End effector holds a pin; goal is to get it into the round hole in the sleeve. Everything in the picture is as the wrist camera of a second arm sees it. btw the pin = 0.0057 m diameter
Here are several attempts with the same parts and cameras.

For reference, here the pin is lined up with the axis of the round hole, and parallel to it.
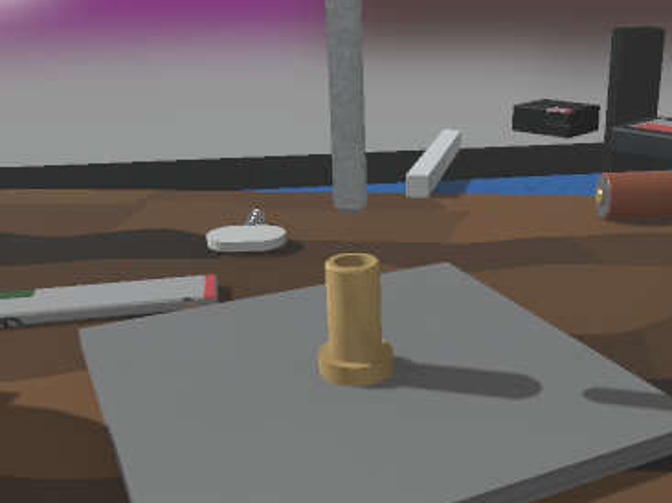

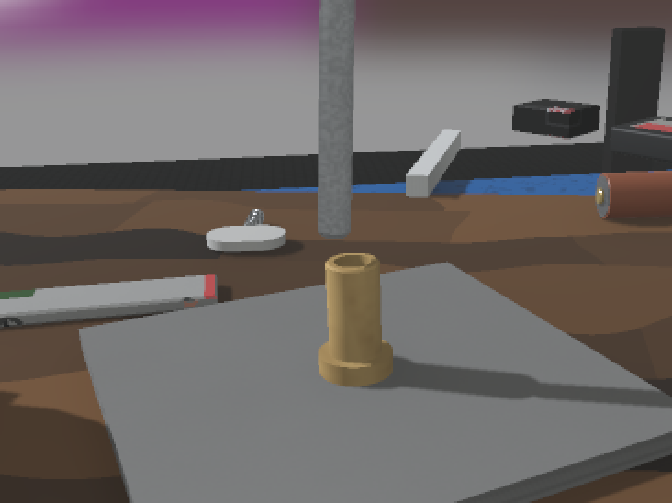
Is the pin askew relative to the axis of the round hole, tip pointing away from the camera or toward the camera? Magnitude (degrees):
Toward, 6 degrees

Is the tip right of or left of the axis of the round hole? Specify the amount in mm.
Left, 3.1 mm

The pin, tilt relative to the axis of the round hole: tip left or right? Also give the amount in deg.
Left, 3 degrees

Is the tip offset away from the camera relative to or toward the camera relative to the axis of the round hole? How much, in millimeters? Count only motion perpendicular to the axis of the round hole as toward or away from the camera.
Away, 0.3 mm

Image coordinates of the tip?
[334, 236]

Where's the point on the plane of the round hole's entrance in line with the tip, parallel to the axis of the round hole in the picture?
[335, 261]

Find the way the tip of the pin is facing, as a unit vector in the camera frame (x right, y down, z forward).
[-0.04, 0.97, 0.25]

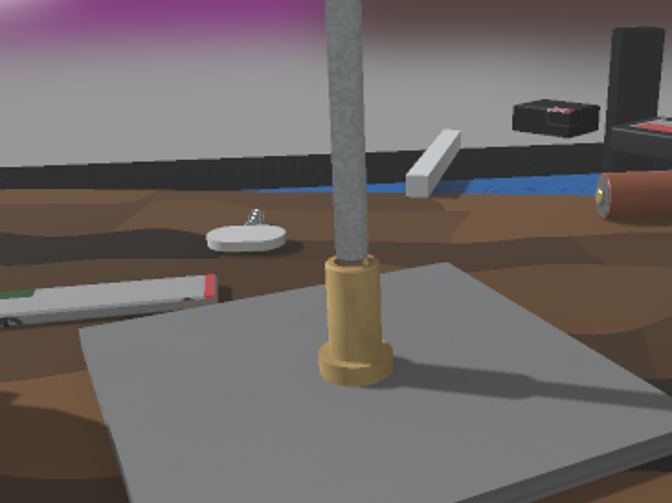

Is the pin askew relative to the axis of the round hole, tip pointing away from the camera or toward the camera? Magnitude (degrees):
0 degrees

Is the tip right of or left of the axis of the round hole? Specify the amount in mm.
Left, 0.1 mm

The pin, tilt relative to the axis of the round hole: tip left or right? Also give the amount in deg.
0 degrees

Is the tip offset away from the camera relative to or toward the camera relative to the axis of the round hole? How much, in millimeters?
0.0 mm

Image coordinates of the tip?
[352, 260]

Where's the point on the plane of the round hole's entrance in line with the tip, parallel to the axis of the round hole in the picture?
[352, 261]

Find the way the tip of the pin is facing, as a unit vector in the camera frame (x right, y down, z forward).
[0.01, 0.94, 0.35]

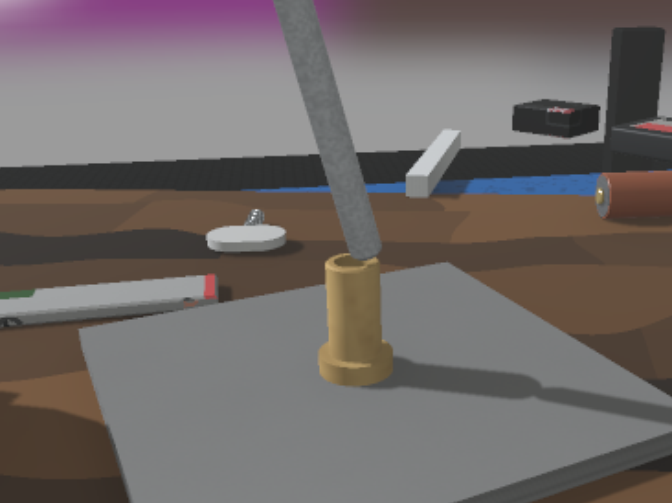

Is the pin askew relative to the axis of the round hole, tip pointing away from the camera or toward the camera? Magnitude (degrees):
Away, 7 degrees

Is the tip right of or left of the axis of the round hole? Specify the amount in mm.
Right, 2.6 mm

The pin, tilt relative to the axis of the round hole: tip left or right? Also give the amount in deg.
Right, 13 degrees

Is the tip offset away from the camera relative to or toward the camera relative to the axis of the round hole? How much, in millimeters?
Toward, 2.2 mm

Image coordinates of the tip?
[367, 255]

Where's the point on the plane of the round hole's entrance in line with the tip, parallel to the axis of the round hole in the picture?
[367, 264]

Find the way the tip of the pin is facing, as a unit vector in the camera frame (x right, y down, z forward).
[0.23, 0.86, 0.46]

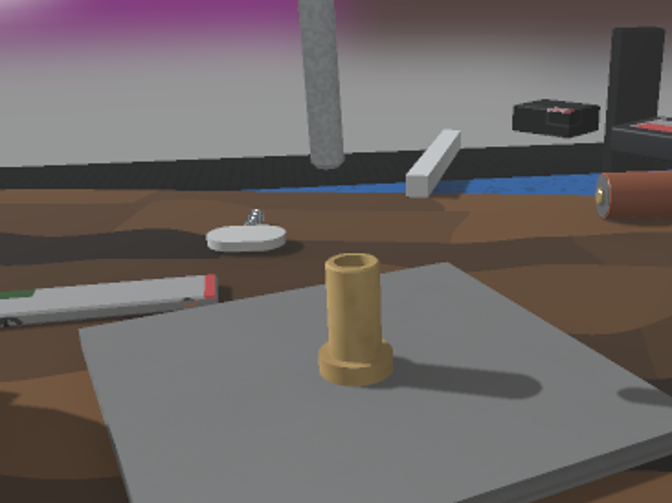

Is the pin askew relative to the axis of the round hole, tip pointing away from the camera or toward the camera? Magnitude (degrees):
Away, 2 degrees

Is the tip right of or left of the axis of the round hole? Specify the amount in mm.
Left, 3.6 mm

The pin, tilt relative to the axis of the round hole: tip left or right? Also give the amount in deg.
Right, 2 degrees

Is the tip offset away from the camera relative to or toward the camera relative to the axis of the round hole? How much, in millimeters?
Away, 2.8 mm

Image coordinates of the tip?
[328, 166]

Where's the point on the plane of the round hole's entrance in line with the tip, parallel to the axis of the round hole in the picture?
[332, 256]

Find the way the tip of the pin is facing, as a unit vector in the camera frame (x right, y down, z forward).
[0.03, 0.92, 0.39]
